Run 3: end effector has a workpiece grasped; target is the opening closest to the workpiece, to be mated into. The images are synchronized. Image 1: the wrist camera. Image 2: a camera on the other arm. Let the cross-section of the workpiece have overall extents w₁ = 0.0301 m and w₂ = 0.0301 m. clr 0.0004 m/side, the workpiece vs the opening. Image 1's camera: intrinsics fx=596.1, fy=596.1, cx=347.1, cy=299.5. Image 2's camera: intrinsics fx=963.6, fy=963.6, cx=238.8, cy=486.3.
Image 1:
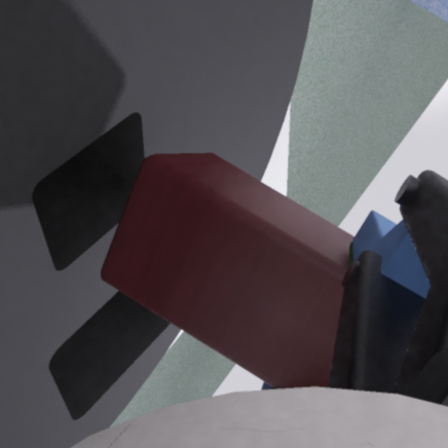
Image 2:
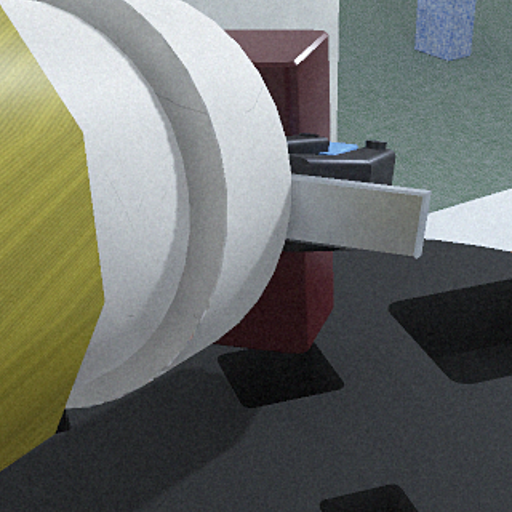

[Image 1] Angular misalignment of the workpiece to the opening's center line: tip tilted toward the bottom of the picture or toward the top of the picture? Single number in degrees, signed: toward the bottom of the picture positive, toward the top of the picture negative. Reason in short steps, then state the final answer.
Tip at (158, 211)
30 mm back along its center line: (270, 279)
If it were straight, that would be at (267, 283)
The difference has a component of 4.5 px toward the top of the picture
At about 4.52 px/mm, that's 4.5 / 4.52 = 1.0 mm
Its rear end leans asin(1.0 / 30) = 2° that way, so its tip points toward the bottom of the picture
Answer: 2

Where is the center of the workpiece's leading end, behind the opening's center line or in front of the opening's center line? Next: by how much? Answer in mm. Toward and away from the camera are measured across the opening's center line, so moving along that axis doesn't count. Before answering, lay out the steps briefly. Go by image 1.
Image 1: tip at (158, 211), opening at (97, 194)
Image 2: tip at (271, 324), opening at (279, 371)
Let g be the gap along the axis, d the offset away from image 1's camera, and s the offset downward in image 1
s ≈ -4.2 mm
In image 1 it looks 12.4 mm out along the axis: 0.87 g + 0.49 d + 0.01 s = 12.4
In image 2 it looks -1.8 mm across the axis (right is positive): 0.68 d + 0.73 s = -1.8
Solving: g = 13.3 mm, d = 1.9 mm
Answer: Behind, 1.9 mm

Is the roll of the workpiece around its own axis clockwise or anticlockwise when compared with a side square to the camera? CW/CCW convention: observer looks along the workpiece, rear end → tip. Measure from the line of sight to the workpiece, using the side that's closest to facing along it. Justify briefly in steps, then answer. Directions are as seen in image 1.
Across its tip, its midline runs from (137, 264) to (181, 154)
Square to the camera, that would run from (125, 265) to (191, 158)
So it's rolled about 22° anticlockwise
Answer: Anticlockwise

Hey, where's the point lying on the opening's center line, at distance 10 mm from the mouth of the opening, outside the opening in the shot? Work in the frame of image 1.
(133, 217)

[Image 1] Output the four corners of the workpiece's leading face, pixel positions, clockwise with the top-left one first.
(144, 155), (211, 154), (169, 254), (97, 277)

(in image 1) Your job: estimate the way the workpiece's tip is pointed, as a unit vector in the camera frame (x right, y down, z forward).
[-0.85, -0.51, 0.10]

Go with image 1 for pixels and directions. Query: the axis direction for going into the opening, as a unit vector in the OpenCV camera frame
[-0.84, -0.54, 0.09]

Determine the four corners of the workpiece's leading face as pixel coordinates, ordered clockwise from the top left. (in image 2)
(242, 297), (332, 306), (304, 355), (207, 343)

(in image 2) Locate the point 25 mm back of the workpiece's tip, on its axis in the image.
(266, 243)

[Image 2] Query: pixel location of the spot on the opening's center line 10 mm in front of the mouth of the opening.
(278, 341)

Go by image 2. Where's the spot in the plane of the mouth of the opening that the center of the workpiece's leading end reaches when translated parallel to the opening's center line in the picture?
(272, 363)

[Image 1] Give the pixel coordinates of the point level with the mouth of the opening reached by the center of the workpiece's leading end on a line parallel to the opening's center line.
(111, 181)

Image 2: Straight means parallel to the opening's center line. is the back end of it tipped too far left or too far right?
left

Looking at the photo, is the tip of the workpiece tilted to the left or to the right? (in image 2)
To the right.
